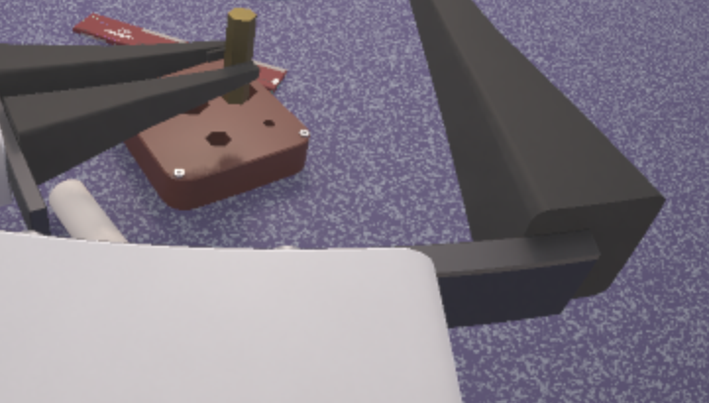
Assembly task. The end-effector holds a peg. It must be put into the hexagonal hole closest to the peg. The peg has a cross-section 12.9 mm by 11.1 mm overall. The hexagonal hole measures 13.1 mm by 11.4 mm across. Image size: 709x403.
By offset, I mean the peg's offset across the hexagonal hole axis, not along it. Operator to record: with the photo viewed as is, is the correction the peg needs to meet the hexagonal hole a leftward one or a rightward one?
Leftward
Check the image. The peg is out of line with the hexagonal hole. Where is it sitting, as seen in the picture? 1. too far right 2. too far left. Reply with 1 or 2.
1
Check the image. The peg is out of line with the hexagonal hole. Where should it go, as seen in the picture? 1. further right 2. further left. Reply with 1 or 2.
2
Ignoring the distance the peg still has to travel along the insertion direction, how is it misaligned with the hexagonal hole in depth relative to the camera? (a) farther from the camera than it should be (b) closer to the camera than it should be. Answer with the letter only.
a
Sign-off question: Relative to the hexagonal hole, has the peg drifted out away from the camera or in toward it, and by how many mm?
Out away from the camera, 3.2 mm
